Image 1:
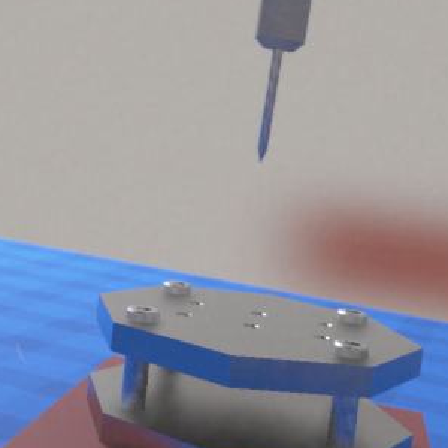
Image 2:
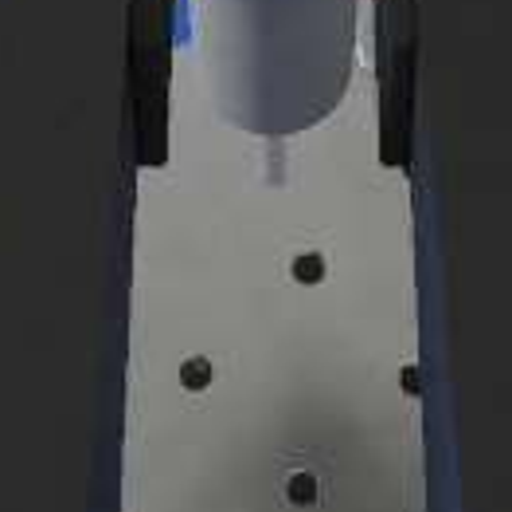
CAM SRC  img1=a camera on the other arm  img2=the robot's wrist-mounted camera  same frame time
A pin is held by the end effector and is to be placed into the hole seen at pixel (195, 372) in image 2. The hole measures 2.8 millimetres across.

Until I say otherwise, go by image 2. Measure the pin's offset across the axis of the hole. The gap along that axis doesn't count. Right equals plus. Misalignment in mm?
8.3 mm
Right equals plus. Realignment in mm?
-8.3 mm
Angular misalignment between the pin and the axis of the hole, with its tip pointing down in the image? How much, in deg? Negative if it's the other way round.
+1
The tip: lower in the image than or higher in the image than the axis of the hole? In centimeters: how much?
0.68 cm higher
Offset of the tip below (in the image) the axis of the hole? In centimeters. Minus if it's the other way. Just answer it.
-0.68
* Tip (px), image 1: [260, 162]
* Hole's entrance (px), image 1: [195, 302]
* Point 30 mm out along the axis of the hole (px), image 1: [211, 169]
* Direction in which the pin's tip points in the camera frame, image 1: [-0.15, 0.99, 0.02]
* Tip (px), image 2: [273, 187]
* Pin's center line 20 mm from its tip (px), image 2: [273, 96]
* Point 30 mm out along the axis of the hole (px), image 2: [169, 283]
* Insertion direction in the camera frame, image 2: [0.04, 0.42, 0.90]
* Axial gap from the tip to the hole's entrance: 3.29 cm
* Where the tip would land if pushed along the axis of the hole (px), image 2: [287, 297]
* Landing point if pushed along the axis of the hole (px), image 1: [242, 311]
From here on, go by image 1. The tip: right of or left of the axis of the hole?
Right
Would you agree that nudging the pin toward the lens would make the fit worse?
Yes
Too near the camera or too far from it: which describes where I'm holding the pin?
Too near the camera.
